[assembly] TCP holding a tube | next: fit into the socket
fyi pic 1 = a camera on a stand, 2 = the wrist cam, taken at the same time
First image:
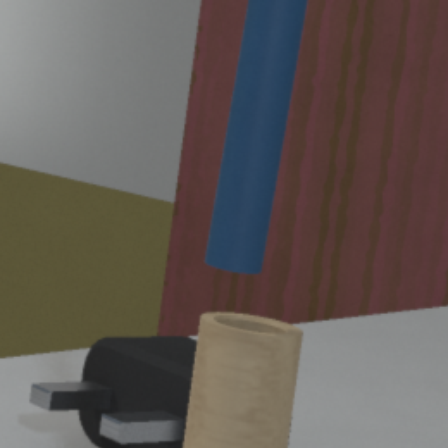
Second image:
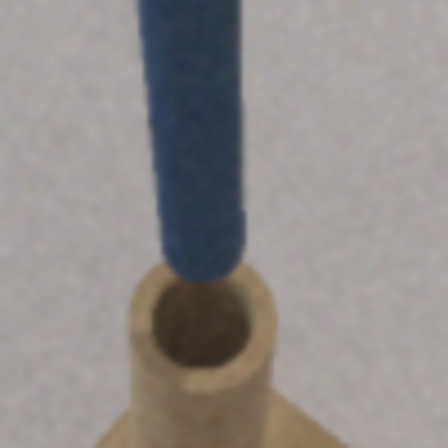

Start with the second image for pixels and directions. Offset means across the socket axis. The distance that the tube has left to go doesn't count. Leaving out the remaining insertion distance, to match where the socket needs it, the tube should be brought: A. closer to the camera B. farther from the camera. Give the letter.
A

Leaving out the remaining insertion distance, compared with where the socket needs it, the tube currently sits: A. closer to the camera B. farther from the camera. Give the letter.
B

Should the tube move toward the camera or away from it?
toward

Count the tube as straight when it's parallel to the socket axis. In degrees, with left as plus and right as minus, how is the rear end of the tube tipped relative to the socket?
+2°

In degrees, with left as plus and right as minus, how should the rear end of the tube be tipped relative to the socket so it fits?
-2°

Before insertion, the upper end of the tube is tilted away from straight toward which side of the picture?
Left
